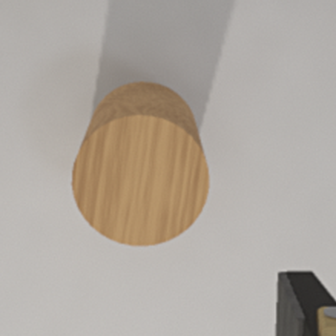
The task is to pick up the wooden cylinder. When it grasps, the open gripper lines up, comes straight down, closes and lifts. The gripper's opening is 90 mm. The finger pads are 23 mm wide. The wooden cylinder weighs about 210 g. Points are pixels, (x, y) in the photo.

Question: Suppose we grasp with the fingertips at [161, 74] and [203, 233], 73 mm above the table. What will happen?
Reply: It's held firmly, and lifts cleanly.
